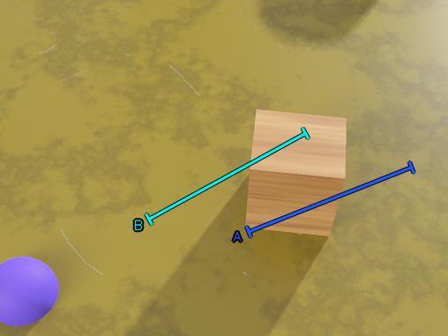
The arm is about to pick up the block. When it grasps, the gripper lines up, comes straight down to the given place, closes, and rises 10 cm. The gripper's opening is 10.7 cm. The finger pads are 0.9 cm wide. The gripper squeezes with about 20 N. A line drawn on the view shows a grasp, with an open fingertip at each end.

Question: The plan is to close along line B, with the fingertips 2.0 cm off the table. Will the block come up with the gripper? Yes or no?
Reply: No
